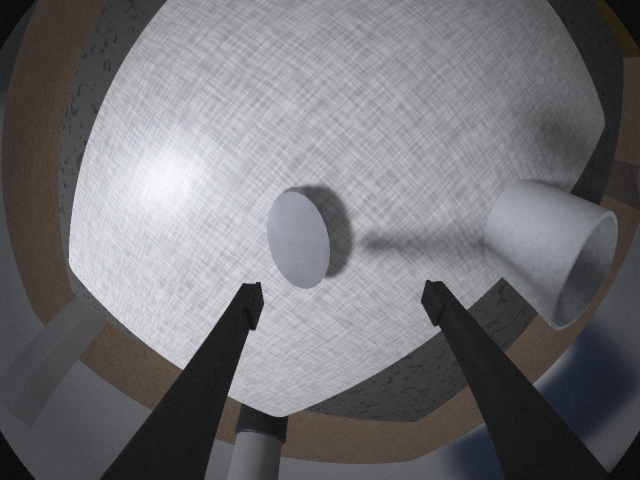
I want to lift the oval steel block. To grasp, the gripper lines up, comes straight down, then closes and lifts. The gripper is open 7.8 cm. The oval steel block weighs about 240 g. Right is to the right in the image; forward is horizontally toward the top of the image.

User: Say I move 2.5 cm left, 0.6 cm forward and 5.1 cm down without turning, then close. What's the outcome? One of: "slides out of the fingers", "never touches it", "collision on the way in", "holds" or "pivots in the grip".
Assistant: holds

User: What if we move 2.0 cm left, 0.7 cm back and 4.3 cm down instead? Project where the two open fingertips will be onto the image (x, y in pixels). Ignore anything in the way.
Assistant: (249, 261) and (368, 262)

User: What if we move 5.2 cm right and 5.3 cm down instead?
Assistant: (357, 246) and (457, 245)

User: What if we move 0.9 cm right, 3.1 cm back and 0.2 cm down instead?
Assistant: (287, 336) and (423, 331)

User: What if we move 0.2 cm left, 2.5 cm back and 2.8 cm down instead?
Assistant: (275, 298) and (396, 297)

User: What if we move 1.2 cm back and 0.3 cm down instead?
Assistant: (267, 307) and (415, 305)

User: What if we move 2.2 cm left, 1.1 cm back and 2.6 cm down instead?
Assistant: (240, 280) and (369, 281)

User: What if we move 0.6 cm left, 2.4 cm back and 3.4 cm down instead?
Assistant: (270, 291) and (389, 290)

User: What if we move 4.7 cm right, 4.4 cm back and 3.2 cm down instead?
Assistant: (349, 317) and (449, 310)
